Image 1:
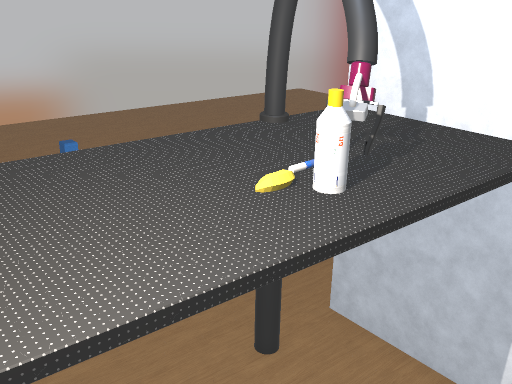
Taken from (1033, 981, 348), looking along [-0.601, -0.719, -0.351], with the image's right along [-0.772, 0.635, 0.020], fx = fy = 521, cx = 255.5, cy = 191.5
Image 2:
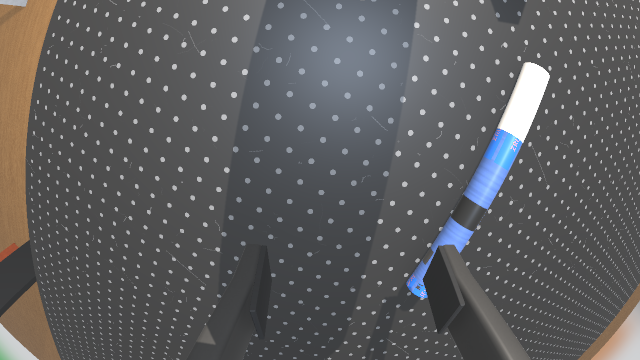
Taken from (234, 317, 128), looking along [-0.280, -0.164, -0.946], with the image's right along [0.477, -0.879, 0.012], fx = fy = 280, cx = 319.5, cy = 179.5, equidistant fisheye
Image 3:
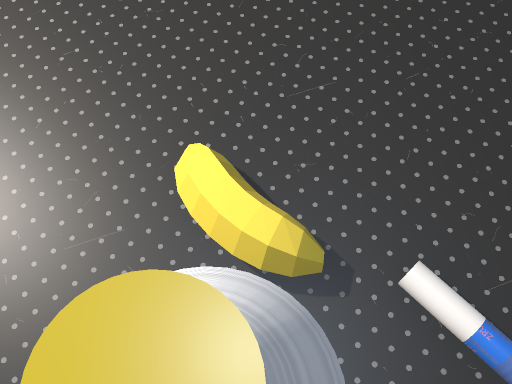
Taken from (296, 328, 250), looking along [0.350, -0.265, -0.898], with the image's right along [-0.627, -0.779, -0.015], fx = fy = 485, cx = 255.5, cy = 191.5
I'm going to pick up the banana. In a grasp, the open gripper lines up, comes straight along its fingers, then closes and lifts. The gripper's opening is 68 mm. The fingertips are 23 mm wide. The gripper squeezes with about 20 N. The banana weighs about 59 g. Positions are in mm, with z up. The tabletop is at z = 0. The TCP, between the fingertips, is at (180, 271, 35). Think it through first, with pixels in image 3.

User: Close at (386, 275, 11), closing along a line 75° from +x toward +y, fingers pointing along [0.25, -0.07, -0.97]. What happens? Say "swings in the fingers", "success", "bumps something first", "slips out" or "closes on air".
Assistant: Open fingertips: (174, 240) and (291, 192)
Their height above the table: 11 mm
Way in: clear.
The fingers overlap it by 23 mm from their tips.
Width at the pads: 46 mm
Once gripped, the pads press on it head-on.
Weight: about 59 g
Center of mass: (238, 210)
The pads can hold that.
Answer: success
